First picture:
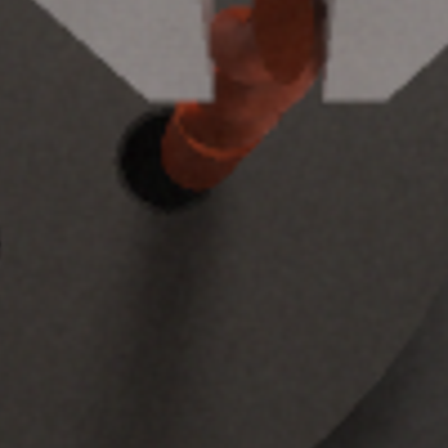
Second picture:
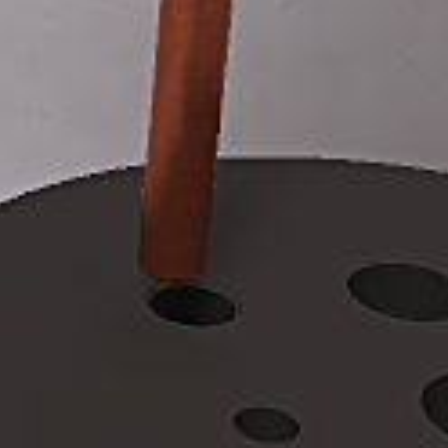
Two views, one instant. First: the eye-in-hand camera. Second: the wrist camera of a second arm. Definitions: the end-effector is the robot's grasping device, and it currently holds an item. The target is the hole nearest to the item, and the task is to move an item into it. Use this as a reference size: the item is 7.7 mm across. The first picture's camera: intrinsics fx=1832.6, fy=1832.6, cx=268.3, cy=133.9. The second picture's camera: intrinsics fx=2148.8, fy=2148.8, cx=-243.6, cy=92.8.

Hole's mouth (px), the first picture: (168,160)
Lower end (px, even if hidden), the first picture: (197,152)
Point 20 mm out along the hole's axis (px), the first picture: (175,146)
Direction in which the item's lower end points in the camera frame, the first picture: [-0.10, 0.10, 0.99]
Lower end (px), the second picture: (170,269)
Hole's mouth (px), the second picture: (193,301)
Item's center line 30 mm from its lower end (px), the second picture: (193,28)
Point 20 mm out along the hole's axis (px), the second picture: (210,145)
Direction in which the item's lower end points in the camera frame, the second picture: [0.00, 0.90, 0.43]
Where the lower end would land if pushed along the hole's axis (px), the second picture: (167,301)
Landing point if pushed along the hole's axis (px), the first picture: (195,155)

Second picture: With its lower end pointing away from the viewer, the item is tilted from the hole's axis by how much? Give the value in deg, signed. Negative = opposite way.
1

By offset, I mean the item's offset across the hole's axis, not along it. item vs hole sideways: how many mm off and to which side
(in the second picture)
2.9 mm, left

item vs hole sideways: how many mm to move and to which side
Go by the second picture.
2.9 mm, right

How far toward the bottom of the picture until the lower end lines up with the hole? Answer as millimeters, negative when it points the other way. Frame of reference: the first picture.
0.6

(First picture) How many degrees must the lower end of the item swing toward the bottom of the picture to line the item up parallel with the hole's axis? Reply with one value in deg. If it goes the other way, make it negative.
-1
